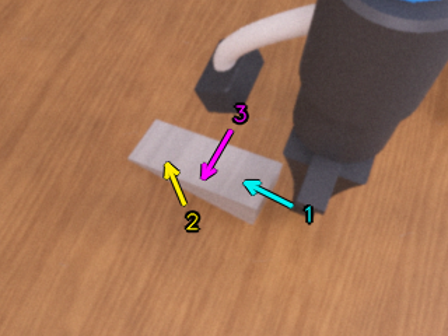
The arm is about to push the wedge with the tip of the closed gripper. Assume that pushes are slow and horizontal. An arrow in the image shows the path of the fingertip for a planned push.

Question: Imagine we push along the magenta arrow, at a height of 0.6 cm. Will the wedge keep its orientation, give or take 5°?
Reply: No.
